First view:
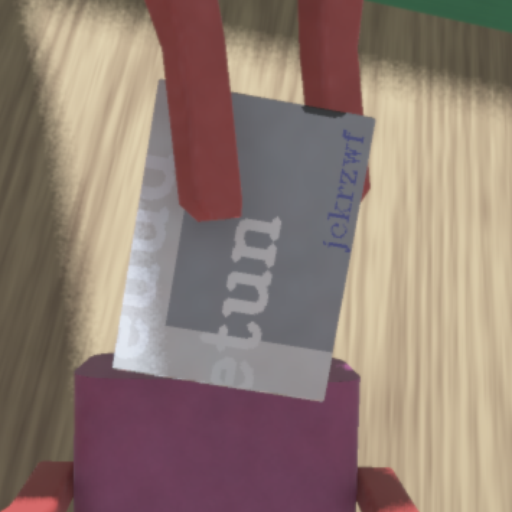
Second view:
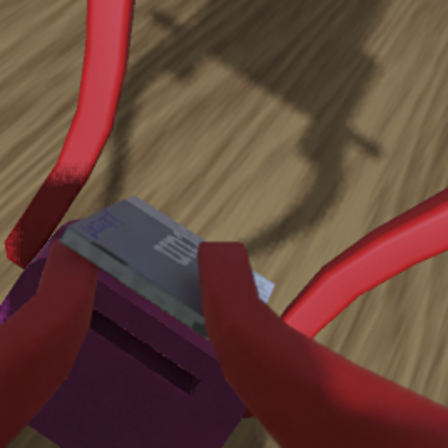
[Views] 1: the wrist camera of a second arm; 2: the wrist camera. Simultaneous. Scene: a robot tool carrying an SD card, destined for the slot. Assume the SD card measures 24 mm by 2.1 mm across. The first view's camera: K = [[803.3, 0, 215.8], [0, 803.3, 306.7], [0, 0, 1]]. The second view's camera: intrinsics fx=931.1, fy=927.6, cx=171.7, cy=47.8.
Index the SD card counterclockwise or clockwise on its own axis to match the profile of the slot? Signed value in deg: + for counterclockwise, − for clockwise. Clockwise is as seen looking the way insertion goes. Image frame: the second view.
-3
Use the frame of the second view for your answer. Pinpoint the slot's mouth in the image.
(126, 342)
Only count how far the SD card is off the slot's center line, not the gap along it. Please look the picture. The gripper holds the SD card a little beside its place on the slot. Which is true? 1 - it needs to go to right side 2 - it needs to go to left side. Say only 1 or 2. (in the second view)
2
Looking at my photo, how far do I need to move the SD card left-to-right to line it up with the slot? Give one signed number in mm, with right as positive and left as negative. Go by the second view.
-6.4 mm
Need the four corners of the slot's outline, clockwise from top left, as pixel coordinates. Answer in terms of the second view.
(62, 288), (200, 381), (189, 396), (52, 303)
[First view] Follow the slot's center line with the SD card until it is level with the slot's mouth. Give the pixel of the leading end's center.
(218, 400)
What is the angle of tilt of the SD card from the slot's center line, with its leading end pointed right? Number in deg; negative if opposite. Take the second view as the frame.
8
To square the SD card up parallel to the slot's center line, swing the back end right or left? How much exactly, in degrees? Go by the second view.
8° right
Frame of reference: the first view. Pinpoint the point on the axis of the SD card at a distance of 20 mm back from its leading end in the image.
(248, 208)
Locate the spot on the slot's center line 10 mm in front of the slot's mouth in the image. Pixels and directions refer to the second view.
(116, 368)
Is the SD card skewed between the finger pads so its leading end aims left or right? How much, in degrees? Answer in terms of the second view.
13° right
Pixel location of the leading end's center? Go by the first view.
(218, 384)
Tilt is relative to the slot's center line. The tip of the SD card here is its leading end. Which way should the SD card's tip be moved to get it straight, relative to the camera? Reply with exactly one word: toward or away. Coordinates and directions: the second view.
toward
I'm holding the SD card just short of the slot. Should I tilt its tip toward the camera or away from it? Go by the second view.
Toward the camera.
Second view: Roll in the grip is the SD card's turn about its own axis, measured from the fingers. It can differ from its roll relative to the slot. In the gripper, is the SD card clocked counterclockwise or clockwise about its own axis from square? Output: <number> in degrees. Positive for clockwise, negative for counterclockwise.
30
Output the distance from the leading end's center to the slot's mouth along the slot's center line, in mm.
1.9
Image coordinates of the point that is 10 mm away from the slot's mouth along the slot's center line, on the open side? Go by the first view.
(225, 300)
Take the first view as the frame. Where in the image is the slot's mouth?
(223, 373)
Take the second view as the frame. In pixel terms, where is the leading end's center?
(199, 244)
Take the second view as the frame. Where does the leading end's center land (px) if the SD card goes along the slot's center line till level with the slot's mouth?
(200, 241)
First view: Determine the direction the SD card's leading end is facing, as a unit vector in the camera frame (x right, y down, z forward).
[-0.17, 0.98, 0.09]
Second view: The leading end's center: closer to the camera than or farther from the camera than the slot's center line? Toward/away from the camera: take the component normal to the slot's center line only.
closer
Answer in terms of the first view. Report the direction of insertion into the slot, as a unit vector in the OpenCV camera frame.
[-0.02, 1.00, 0.08]
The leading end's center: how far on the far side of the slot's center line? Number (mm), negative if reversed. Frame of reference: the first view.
-19.1
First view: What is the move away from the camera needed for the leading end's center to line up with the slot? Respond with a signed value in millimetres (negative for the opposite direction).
19.1
